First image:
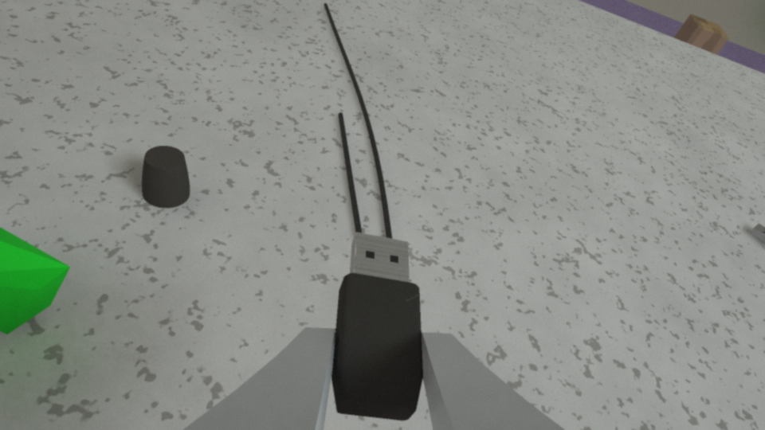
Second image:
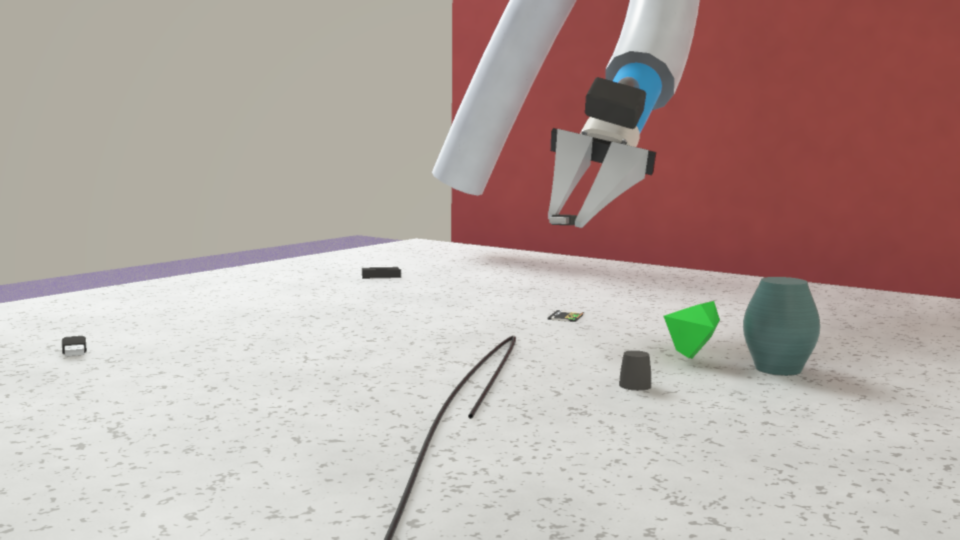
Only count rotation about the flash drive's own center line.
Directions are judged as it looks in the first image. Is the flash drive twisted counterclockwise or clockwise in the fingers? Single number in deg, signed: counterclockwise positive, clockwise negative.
-11.9

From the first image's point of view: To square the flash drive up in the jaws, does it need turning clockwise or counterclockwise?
Counterclockwise

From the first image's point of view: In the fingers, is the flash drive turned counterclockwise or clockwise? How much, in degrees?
11.9 degrees clockwise
